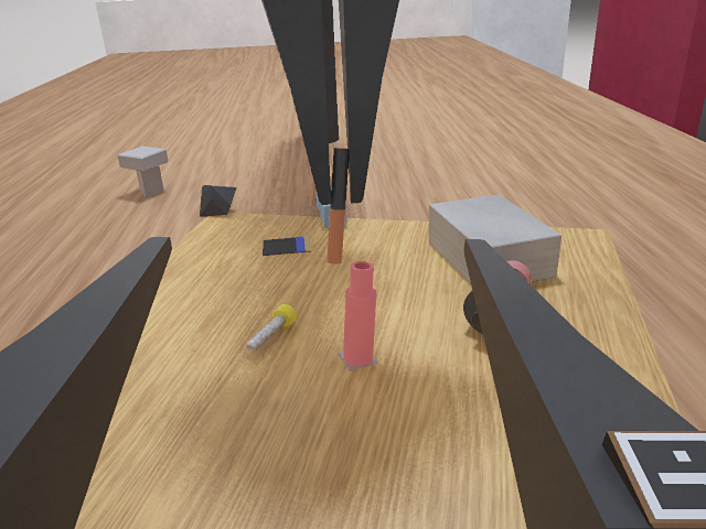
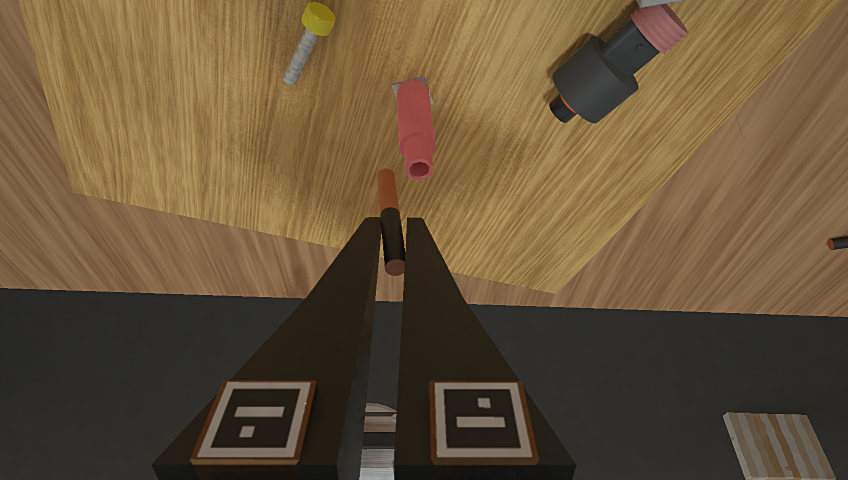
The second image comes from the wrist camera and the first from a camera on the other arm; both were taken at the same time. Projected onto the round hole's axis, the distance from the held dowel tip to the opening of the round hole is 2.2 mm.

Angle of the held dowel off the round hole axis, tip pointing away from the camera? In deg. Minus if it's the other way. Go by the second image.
+9
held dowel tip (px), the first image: (334, 261)
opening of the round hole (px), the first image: (362, 265)
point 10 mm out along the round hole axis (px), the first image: (363, 245)
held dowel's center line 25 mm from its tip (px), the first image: (337, 208)
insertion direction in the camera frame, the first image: [-0.03, 0.91, 0.42]
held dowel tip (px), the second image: (385, 176)
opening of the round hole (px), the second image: (419, 170)
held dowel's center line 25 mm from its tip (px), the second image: (390, 215)
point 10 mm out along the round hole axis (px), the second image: (421, 187)
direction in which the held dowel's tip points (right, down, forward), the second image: [-0.12, -0.64, 0.76]
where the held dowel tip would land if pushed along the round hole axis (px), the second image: (385, 172)
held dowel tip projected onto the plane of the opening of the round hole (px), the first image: (334, 266)
